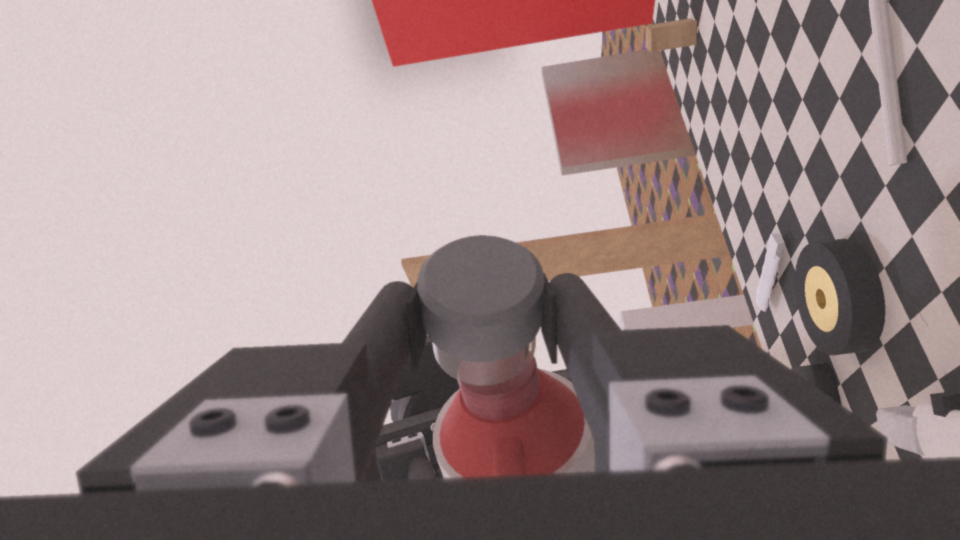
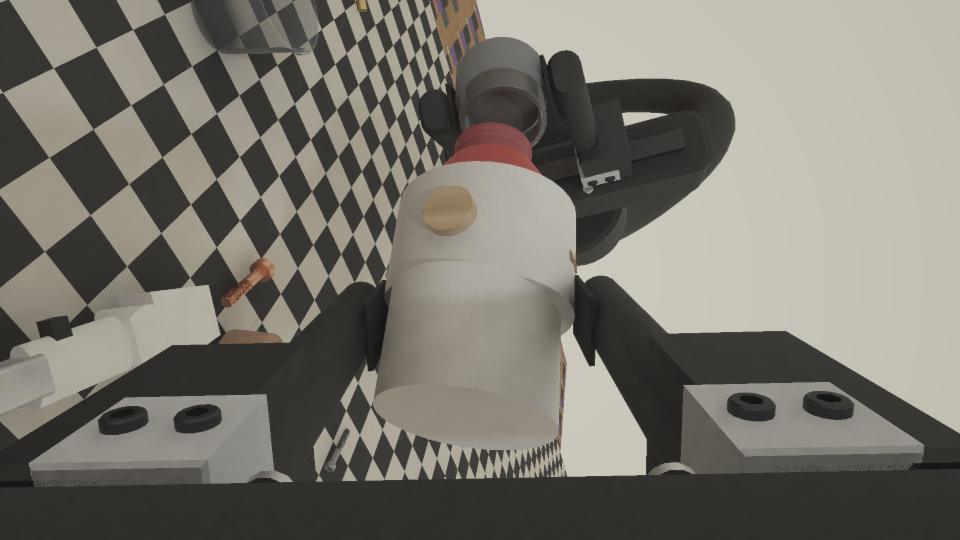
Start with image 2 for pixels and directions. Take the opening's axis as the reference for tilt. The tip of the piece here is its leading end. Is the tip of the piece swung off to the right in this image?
Yes.

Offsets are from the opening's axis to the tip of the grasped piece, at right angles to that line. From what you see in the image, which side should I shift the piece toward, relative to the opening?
The right

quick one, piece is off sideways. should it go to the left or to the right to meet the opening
to the right

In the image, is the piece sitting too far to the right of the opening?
No

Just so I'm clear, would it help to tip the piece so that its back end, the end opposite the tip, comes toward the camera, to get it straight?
Yes

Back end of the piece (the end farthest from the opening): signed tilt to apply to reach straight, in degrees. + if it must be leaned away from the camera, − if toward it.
-12°

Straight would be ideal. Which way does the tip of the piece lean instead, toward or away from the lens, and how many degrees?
Toward the lens, 12°

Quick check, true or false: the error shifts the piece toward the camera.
True
